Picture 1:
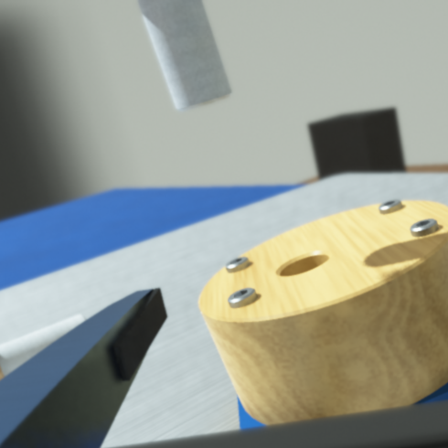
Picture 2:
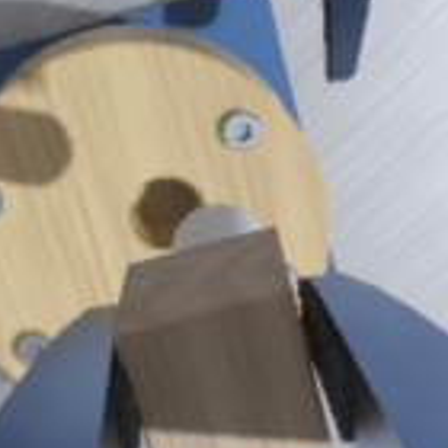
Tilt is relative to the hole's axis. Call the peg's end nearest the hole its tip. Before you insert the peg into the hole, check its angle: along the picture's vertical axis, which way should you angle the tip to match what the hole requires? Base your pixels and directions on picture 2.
Up
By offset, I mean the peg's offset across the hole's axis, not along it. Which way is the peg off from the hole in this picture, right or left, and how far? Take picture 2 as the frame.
Right, 6.6 mm
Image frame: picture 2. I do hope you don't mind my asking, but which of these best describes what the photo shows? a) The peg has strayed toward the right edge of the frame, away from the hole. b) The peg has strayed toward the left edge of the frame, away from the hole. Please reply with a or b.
a
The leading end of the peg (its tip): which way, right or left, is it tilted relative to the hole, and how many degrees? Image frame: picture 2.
Right, 3°
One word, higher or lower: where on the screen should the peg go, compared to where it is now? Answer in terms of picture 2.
lower
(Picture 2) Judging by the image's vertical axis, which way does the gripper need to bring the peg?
Down
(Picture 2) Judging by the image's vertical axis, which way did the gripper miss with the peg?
Up
